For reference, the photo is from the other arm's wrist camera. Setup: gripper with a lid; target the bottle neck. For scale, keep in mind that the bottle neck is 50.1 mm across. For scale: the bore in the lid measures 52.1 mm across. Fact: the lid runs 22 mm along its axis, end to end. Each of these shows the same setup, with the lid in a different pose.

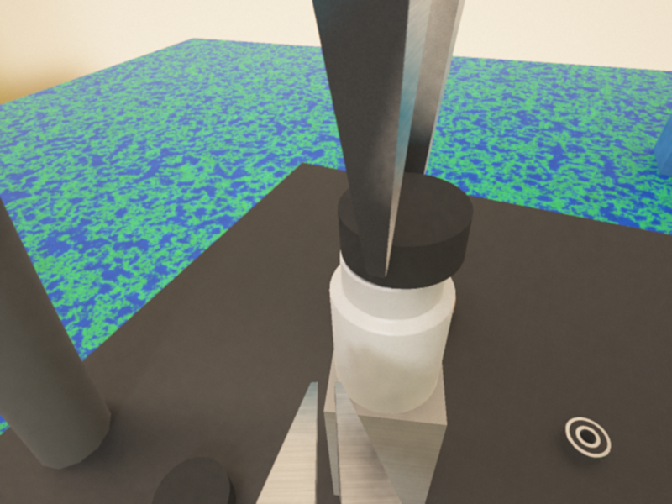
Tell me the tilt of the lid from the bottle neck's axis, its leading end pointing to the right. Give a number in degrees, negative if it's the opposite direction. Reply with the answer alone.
1
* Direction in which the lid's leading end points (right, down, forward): [0.07, 0.77, 0.63]

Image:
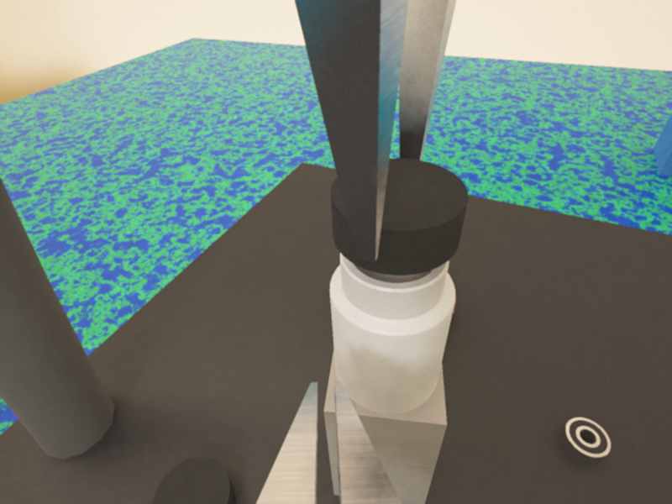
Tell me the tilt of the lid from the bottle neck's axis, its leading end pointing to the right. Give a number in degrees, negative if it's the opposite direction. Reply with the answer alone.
0
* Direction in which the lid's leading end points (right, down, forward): [0.05, 0.77, 0.64]

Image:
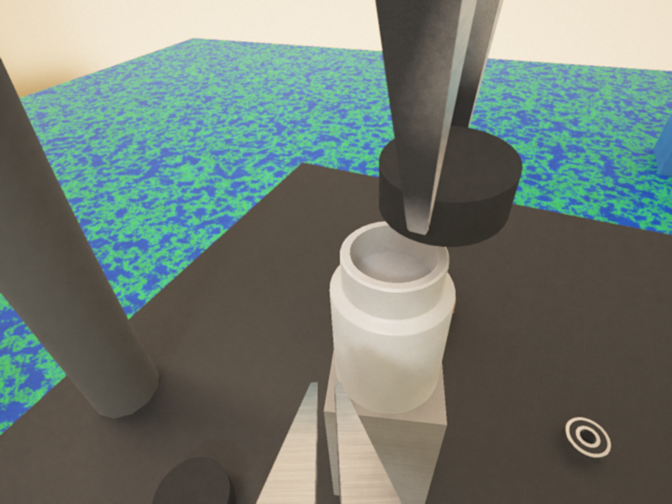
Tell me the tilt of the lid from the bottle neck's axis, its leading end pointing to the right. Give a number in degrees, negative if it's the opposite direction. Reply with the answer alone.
1
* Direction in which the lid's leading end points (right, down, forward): [0.09, 0.71, 0.70]

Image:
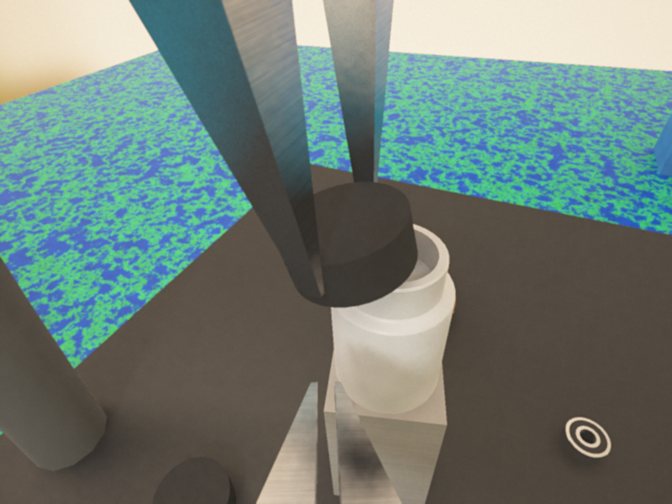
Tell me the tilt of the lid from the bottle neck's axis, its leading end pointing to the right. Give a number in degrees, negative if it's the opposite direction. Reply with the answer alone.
12
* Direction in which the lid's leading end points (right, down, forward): [0.26, 0.76, 0.59]

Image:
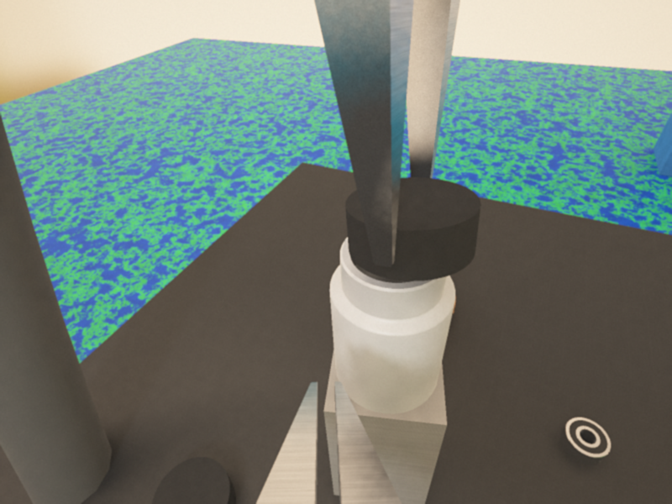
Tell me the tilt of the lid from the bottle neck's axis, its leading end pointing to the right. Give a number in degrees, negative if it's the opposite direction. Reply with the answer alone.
4
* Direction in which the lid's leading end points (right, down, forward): [0.08, 0.87, 0.49]

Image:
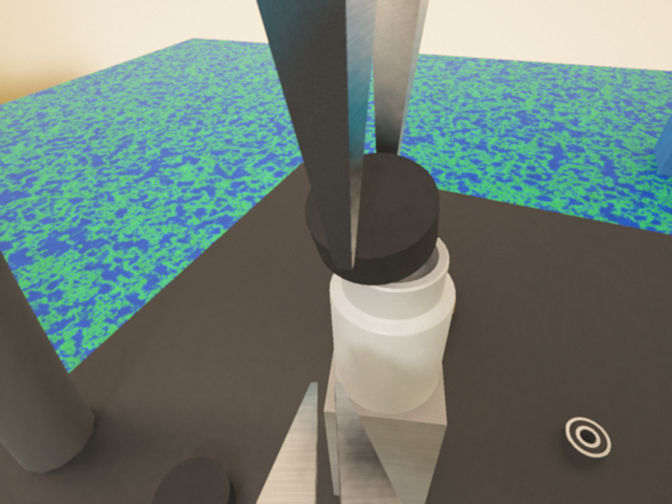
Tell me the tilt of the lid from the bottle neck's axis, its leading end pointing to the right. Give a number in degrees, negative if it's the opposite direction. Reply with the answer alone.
6
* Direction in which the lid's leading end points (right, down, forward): [0.20, 0.54, 0.82]

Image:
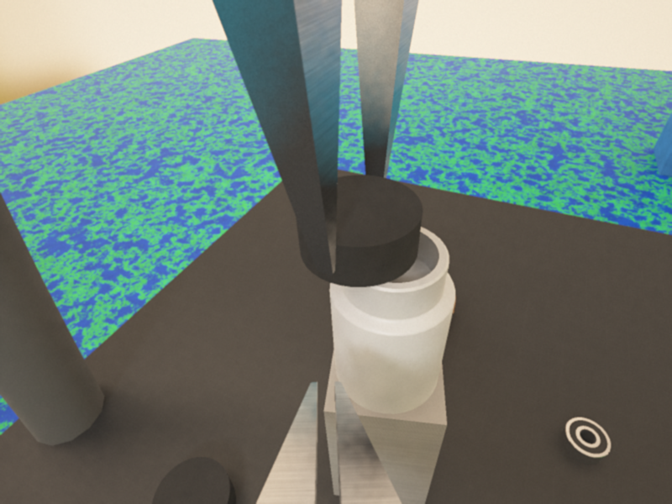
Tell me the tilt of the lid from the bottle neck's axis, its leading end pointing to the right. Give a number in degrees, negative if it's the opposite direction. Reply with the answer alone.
0
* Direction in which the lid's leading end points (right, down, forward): [0.05, 0.77, 0.64]

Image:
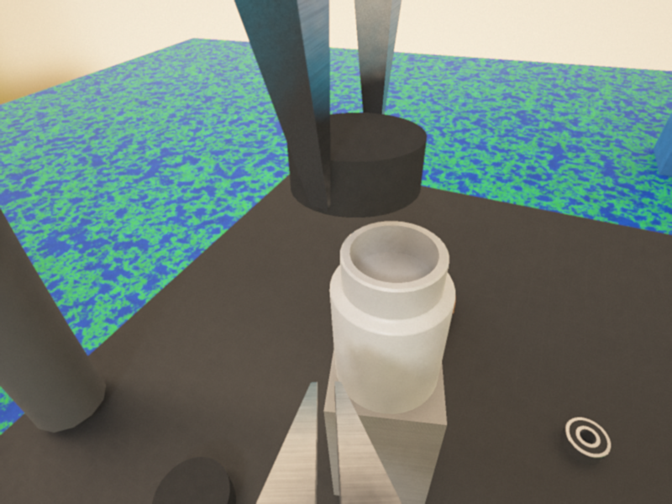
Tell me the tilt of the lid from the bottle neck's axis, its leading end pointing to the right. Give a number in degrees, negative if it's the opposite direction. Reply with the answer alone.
-1
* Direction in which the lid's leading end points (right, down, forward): [0.02, 0.81, 0.58]
